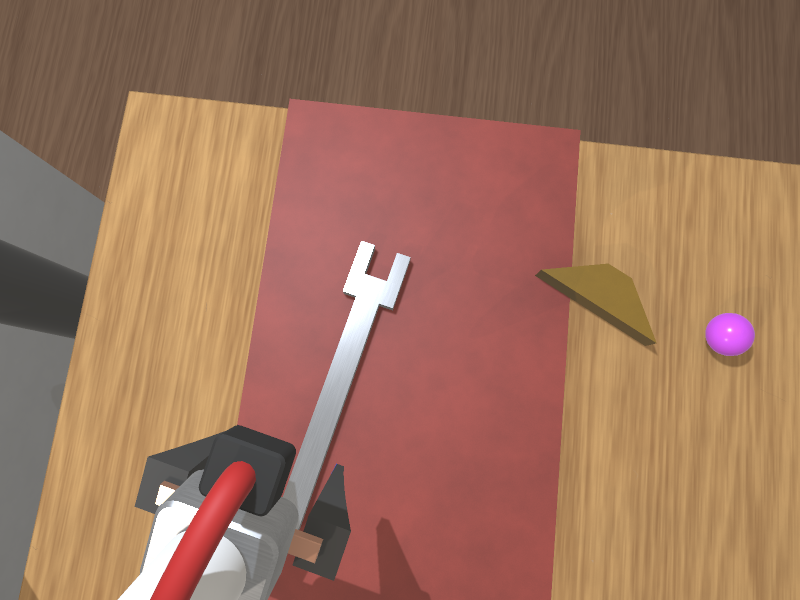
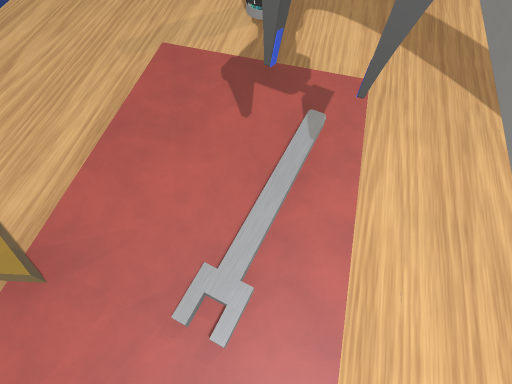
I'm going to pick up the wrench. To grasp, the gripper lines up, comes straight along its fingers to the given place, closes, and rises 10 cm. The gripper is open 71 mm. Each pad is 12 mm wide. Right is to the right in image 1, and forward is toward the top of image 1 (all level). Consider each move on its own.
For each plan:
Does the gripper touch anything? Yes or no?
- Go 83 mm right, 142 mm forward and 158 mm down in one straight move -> Yes
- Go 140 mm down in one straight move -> Yes
